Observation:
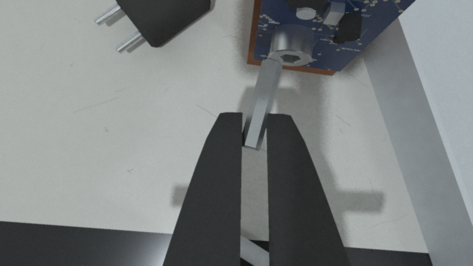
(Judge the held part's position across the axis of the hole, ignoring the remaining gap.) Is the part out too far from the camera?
No
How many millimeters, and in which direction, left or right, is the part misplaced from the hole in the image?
5.9 mm, left
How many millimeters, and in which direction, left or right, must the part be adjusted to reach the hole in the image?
5.9 mm, right
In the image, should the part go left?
No
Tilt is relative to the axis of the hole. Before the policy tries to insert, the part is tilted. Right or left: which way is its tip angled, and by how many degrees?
Right, 7 degrees
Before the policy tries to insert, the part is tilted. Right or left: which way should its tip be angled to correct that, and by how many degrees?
Left, 7 degrees
